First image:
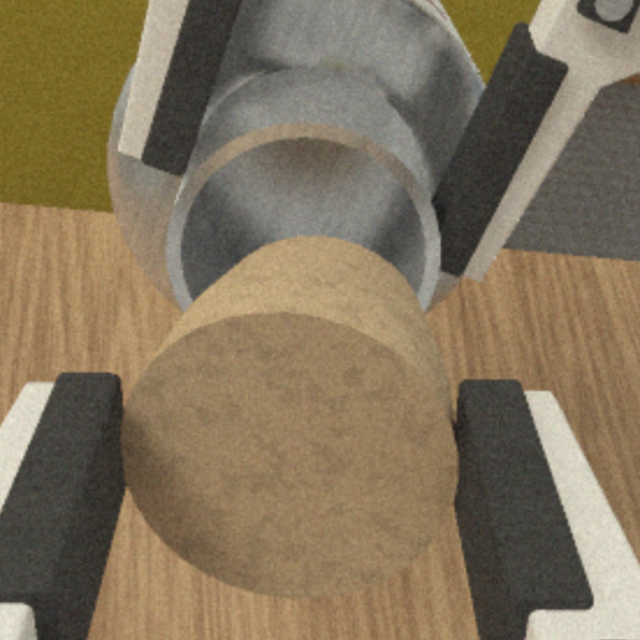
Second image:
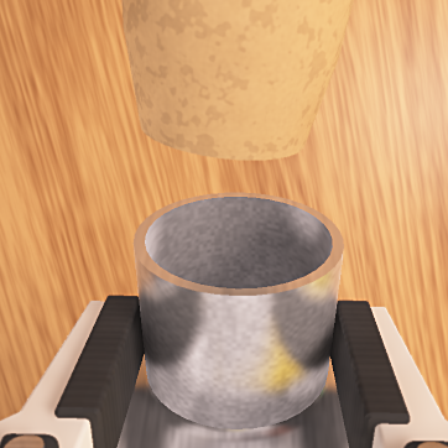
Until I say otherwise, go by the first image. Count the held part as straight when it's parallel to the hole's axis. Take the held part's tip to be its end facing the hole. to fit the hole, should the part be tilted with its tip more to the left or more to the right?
left
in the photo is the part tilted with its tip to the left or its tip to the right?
right
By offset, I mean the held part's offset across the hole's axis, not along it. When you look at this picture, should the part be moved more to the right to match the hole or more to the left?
left
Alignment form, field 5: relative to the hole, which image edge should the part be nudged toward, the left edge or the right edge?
Left edge
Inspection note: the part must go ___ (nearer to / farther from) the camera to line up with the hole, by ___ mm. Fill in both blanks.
Nearer to, 2.8 mm
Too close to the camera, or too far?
Too far.
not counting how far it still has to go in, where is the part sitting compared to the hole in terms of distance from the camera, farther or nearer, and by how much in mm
farther, 2.8 mm
